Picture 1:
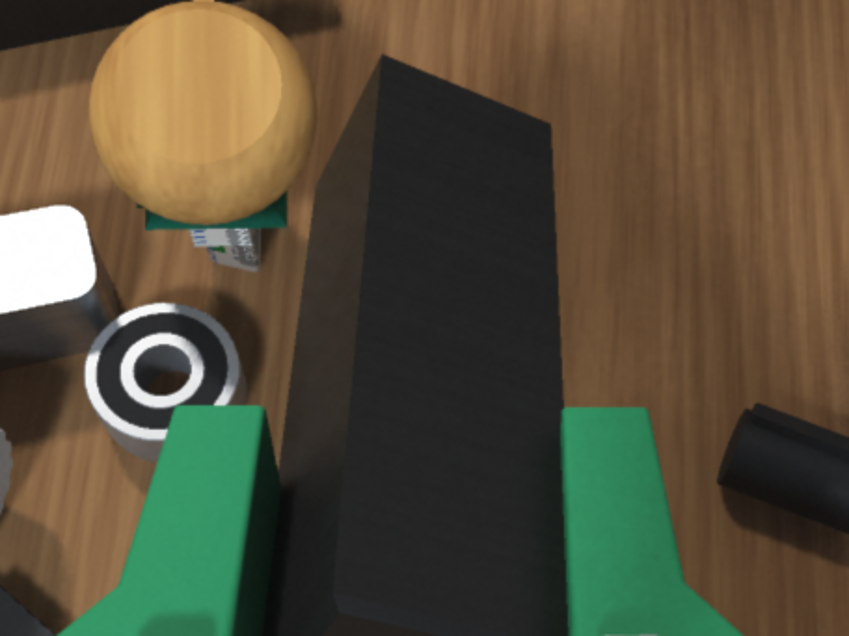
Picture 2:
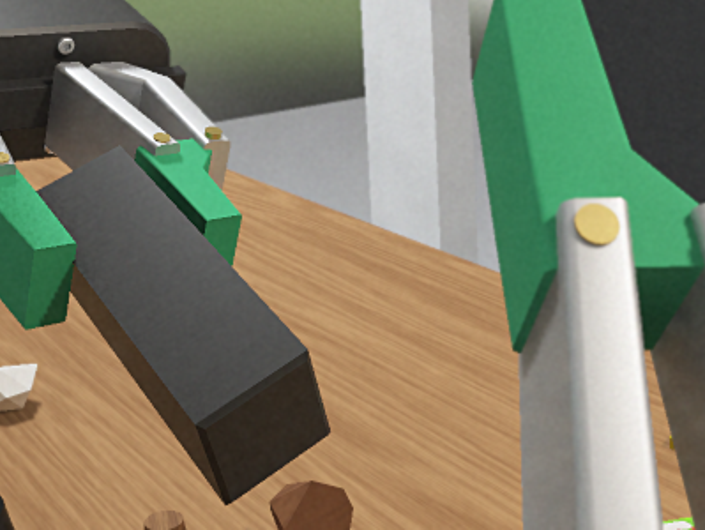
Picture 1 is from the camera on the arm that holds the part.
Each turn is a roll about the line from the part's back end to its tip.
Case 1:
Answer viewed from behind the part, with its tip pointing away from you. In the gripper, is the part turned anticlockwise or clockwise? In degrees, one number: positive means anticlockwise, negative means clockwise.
-25
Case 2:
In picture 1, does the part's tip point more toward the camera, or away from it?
Away
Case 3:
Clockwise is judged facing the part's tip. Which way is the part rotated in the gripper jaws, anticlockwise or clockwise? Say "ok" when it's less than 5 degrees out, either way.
Anticlockwise
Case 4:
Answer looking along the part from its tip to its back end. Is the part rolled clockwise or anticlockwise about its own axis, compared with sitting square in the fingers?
Anticlockwise
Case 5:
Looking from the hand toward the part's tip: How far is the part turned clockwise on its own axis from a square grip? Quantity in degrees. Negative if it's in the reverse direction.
25
